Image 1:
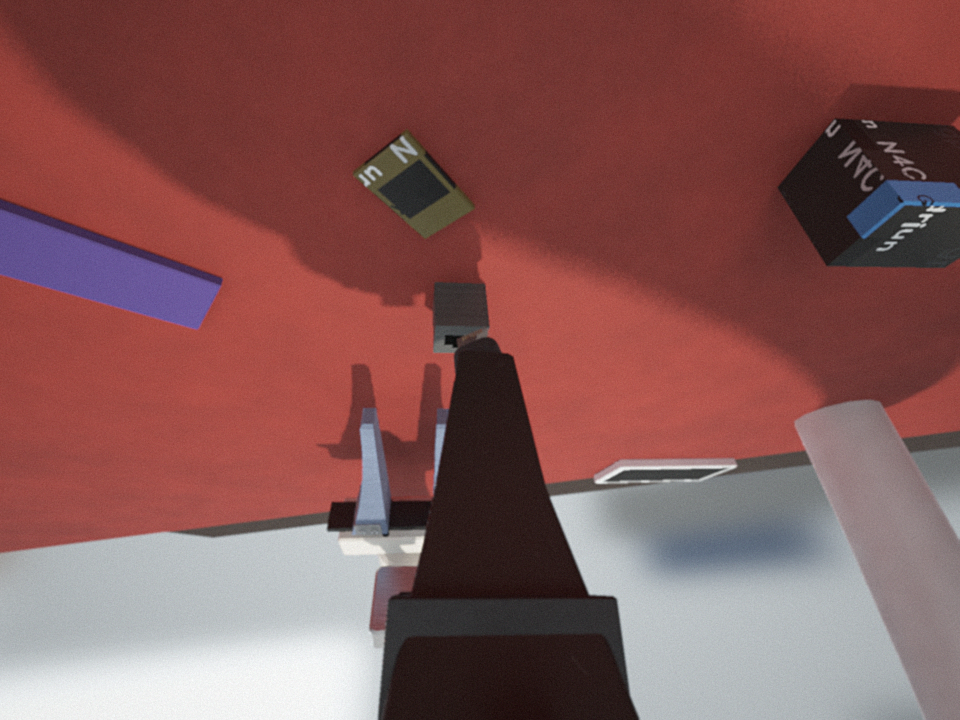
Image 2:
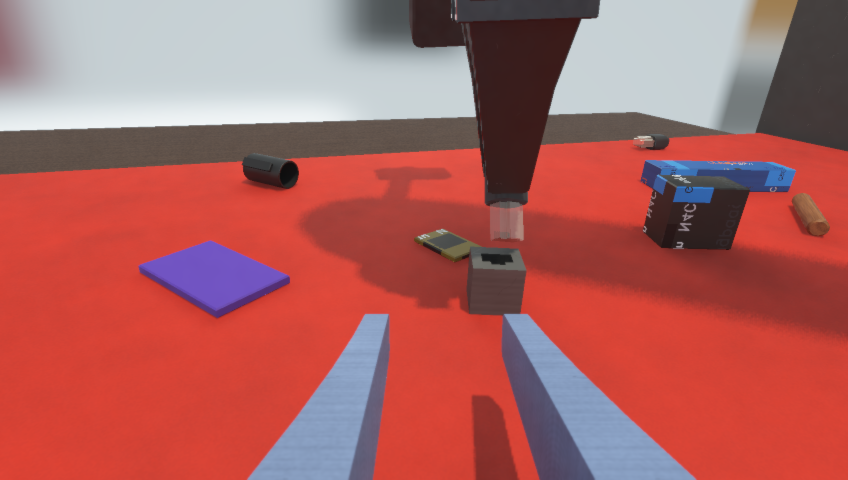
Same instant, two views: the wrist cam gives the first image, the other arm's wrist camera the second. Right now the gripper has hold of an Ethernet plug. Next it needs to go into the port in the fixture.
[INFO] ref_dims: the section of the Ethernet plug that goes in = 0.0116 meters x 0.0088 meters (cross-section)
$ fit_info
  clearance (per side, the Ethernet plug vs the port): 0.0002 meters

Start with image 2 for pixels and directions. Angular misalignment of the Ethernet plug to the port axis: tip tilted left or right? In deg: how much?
7° right

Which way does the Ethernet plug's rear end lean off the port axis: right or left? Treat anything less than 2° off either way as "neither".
left

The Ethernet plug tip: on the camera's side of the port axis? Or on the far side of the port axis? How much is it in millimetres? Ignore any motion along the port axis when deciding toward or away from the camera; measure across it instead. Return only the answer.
8.1 mm to the far side

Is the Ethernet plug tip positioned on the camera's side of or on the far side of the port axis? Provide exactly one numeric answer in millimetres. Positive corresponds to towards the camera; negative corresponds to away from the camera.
-8.1

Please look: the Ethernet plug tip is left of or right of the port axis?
right

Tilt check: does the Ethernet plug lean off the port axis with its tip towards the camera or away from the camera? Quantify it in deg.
32° towards

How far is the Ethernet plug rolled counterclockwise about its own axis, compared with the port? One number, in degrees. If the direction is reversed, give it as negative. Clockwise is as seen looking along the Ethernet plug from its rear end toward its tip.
+28
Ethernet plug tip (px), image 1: (475, 339)
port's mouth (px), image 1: (460, 340)
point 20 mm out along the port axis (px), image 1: (463, 387)
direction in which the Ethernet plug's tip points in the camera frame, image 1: [-0.10, -0.46, 0.88]
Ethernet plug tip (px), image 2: (506, 240)
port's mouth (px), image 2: (496, 258)
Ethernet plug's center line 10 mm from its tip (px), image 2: (506, 216)
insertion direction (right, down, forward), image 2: [-0.04, 0.91, 0.41]
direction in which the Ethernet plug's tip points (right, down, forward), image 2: [-0.01, 0.99, -0.15]
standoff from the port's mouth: 4.4 mm
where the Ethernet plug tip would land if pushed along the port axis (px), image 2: (505, 250)
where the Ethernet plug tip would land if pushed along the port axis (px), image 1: (474, 329)

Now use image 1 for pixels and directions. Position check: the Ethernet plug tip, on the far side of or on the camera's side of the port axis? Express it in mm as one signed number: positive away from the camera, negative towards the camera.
-6.7

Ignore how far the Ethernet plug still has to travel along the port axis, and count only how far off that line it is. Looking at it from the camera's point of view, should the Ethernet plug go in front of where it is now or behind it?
behind
